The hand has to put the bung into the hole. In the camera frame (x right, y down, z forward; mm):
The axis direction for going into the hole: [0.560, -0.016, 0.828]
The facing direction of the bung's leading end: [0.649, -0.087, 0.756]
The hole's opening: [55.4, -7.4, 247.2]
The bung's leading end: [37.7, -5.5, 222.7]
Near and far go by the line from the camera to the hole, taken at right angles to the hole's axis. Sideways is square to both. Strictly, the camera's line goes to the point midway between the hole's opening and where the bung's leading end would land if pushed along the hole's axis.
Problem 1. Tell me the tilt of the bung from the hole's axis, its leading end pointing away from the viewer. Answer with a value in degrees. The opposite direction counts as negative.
-6
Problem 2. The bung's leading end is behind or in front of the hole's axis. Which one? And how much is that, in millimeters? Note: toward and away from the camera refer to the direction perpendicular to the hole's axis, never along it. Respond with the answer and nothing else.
Behind, 1 mm
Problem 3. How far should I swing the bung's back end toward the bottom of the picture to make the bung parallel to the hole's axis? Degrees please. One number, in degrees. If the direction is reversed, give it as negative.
-4
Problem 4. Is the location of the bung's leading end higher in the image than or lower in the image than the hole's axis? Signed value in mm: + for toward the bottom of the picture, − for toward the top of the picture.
2
